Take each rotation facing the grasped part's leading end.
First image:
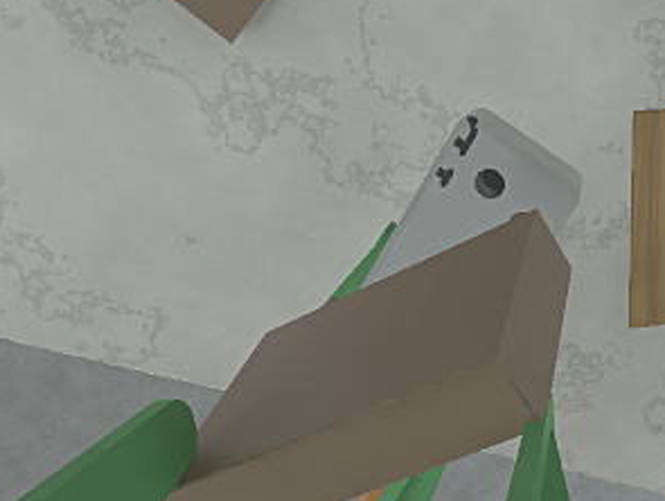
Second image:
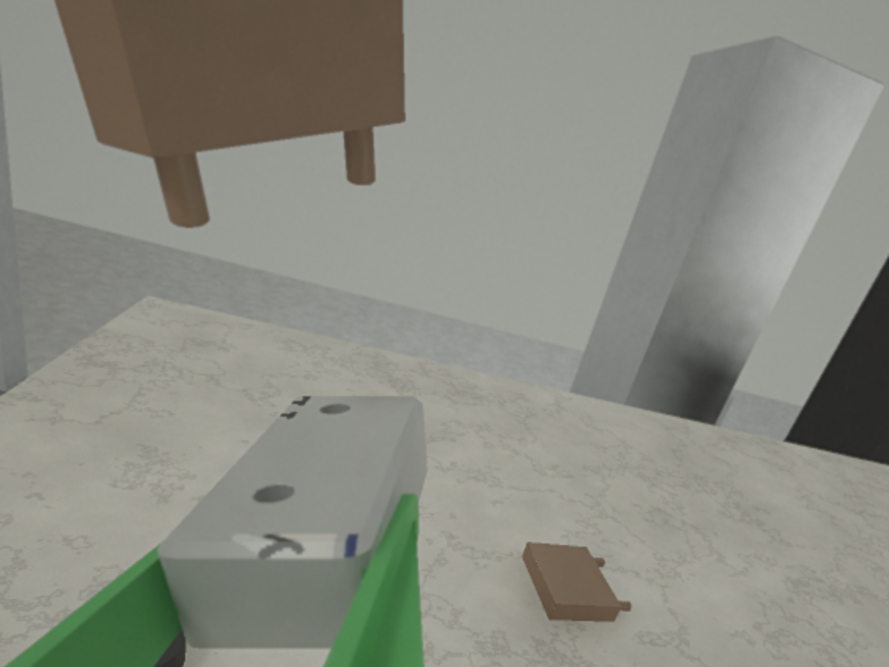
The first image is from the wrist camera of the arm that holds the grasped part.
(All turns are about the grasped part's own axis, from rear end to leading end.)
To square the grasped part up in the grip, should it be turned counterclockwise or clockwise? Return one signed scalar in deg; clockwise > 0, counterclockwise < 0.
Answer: -25

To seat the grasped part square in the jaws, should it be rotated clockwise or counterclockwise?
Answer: Counterclockwise

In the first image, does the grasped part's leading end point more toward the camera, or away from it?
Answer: Away
